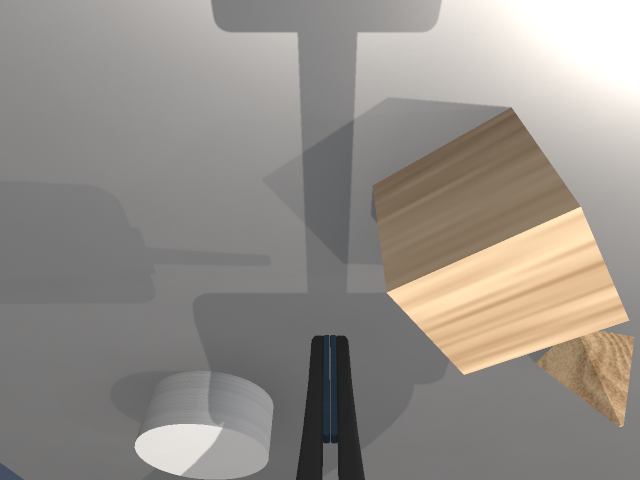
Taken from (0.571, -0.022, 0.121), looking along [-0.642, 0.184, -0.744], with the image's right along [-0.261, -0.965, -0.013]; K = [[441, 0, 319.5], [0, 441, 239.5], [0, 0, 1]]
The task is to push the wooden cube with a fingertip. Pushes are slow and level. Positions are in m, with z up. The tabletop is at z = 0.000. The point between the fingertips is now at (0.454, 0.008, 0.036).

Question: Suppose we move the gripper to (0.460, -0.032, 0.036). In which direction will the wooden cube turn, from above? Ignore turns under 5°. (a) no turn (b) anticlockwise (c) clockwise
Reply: b

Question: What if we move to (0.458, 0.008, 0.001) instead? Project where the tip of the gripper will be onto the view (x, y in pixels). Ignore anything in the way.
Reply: (327, 257)

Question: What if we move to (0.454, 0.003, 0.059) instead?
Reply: (344, 405)

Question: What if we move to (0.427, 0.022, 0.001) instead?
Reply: (313, 312)

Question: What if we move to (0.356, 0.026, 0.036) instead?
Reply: (343, 463)

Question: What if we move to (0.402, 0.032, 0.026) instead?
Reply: (305, 398)

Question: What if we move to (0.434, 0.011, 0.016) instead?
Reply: (333, 327)

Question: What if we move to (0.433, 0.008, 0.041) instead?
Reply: (344, 387)

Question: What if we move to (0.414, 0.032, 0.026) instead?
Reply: (295, 384)
